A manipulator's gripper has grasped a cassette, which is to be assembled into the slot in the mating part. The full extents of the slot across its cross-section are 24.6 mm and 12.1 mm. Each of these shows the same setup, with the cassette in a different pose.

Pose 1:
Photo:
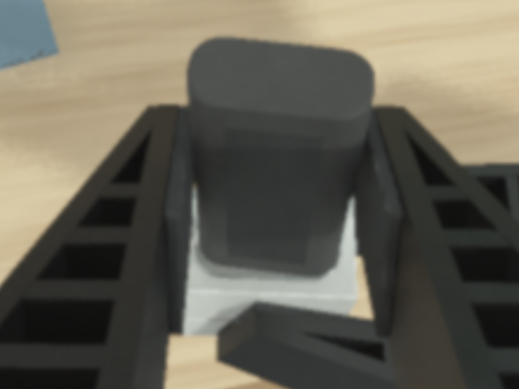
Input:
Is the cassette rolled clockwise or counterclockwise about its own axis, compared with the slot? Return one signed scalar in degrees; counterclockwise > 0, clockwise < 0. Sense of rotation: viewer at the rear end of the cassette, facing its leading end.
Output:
-7
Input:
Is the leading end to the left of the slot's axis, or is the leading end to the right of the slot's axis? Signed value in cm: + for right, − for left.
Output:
+0.08
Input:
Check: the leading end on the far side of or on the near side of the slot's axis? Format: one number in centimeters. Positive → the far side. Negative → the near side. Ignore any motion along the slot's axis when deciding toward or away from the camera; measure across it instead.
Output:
-0.30
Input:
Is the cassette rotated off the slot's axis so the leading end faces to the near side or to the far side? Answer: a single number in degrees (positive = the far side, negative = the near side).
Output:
0
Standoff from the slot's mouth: 0.64 cm

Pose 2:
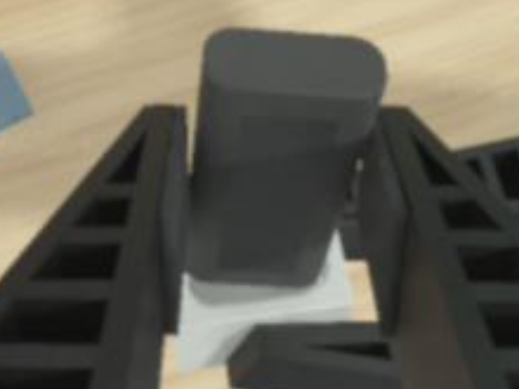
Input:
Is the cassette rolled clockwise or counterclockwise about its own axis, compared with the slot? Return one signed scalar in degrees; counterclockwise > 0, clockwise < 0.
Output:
-9
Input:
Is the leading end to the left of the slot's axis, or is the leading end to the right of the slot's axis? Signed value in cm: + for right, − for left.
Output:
-0.05
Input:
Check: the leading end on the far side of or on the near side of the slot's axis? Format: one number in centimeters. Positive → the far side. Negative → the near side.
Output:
-0.42
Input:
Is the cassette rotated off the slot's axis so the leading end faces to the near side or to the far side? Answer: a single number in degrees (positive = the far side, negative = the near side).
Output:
-7
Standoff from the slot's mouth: 1.18 cm

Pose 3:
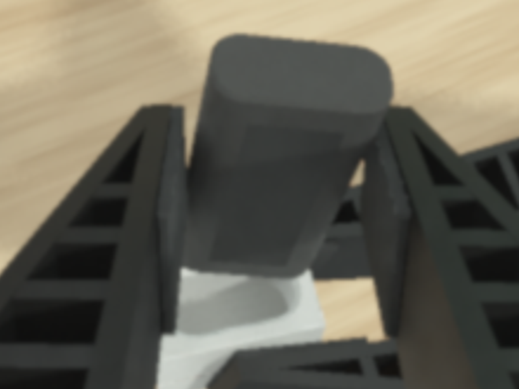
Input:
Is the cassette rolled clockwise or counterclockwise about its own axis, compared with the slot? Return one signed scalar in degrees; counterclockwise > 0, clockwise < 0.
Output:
-14
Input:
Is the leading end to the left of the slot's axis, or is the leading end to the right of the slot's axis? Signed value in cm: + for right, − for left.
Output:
+0.14
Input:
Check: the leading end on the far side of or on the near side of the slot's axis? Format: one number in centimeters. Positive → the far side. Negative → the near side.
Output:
-0.13
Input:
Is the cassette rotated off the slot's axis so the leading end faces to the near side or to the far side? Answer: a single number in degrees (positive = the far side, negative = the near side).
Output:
-2
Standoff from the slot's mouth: 2.29 cm

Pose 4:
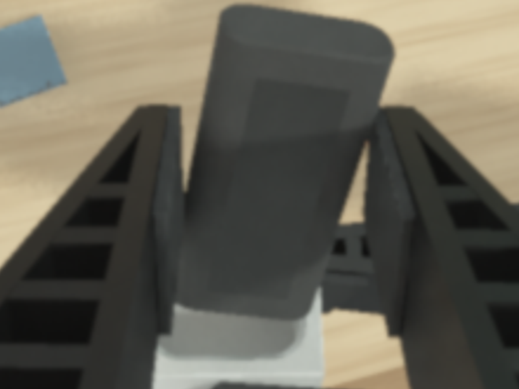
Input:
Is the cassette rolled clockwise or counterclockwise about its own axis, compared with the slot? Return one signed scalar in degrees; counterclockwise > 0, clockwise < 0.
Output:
-1
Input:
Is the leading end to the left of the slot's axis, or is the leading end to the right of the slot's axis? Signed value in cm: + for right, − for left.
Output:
+0.22
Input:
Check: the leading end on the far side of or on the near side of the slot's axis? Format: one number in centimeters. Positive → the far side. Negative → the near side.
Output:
+0.09
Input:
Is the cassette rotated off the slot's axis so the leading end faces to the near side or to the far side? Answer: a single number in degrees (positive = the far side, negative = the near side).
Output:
-26
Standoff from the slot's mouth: 0.98 cm

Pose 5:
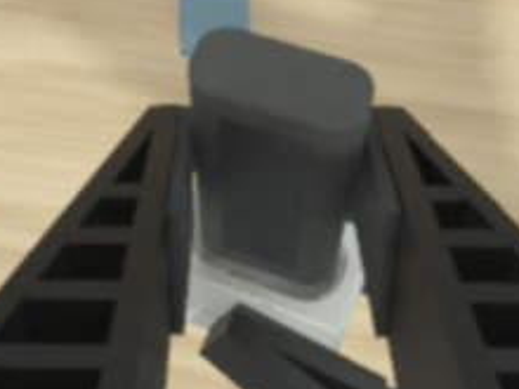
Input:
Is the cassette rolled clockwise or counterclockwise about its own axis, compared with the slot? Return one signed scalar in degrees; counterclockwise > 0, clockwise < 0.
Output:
+2
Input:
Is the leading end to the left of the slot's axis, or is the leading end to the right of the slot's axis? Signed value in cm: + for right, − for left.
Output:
-0.01
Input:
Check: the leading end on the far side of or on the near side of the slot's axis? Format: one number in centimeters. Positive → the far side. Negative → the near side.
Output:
-0.01
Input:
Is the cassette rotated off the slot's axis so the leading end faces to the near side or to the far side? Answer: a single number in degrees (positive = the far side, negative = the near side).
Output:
0
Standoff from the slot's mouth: 0.18 cm

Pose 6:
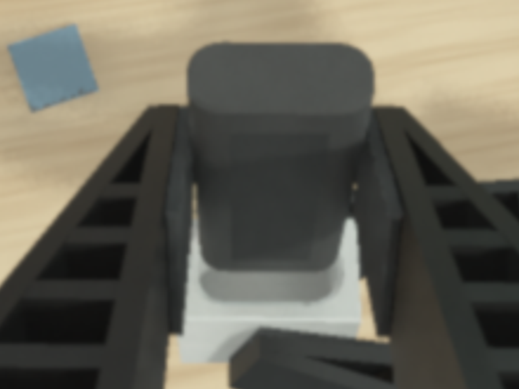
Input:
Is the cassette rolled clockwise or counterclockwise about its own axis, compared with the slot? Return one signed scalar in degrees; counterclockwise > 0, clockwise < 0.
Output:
0
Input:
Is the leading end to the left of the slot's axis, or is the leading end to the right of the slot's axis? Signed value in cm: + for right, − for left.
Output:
0.00
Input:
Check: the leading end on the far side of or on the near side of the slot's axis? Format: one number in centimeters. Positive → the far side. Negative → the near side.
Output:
0.00
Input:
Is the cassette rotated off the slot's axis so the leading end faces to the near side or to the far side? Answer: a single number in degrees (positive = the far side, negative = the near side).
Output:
0
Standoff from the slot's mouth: 0.98 cm

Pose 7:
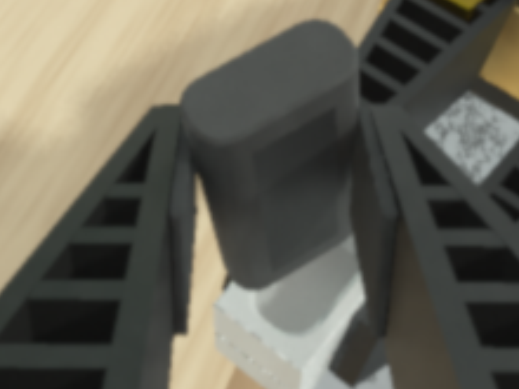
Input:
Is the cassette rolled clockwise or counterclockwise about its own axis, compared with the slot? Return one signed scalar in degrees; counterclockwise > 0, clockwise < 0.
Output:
-20
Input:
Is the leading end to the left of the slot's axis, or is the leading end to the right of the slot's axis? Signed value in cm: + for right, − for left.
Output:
-0.49
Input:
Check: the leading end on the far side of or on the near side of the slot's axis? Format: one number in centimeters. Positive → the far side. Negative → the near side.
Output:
+0.01
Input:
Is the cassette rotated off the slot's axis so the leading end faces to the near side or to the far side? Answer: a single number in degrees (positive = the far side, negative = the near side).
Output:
+2
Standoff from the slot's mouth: 1.02 cm

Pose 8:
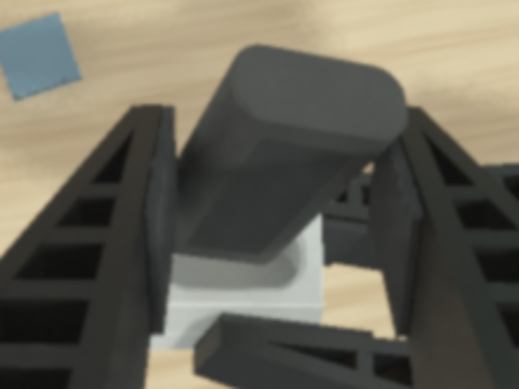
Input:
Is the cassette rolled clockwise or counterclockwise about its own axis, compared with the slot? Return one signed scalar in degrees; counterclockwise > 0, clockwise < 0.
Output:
0
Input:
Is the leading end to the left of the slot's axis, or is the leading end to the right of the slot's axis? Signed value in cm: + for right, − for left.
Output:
-0.26
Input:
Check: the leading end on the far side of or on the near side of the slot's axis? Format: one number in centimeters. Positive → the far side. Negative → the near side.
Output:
+0.04
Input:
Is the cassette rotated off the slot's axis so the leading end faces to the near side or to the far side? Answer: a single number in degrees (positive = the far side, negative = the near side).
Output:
+4
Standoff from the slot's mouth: 0.84 cm
